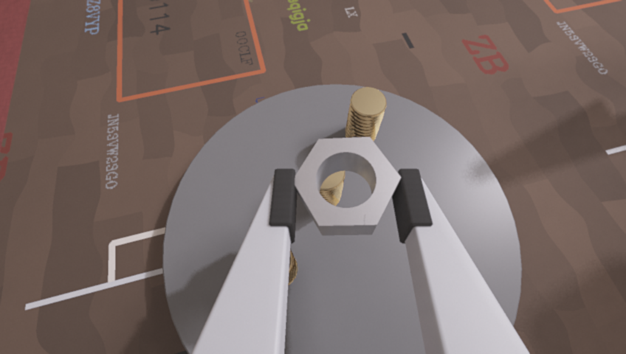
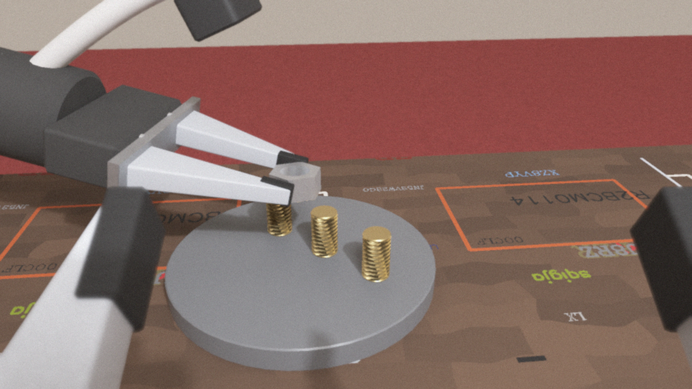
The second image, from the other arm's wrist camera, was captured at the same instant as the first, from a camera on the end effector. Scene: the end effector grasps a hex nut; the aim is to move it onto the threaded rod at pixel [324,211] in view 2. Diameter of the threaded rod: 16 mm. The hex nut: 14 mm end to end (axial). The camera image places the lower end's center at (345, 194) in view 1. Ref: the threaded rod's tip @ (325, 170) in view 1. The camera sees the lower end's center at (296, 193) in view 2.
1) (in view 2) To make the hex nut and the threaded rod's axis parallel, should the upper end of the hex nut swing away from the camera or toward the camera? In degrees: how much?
Toward, 4 degrees

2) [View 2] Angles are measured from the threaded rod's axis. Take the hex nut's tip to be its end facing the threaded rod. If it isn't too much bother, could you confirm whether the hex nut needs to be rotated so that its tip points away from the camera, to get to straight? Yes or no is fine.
Yes

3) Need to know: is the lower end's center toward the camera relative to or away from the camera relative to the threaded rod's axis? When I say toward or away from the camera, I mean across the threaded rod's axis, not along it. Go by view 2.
Toward

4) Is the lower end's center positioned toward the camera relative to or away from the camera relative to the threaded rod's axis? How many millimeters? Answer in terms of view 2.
Toward, 2 mm

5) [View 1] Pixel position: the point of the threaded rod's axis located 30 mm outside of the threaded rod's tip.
(327, 127)

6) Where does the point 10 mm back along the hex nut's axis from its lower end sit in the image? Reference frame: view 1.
(345, 183)

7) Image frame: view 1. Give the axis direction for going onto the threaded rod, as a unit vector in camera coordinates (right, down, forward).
[0.00, 0.41, 0.91]

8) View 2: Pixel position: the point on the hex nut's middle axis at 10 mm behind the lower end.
(295, 176)

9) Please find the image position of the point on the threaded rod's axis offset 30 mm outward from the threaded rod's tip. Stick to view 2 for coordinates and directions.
(323, 164)

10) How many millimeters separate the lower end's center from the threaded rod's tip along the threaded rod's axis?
14 mm

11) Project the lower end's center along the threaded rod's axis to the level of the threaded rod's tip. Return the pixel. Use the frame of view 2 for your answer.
(297, 214)

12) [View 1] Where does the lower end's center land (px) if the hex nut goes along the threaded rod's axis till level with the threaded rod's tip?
(341, 207)

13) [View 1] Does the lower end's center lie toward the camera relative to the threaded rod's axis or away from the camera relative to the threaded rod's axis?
Toward
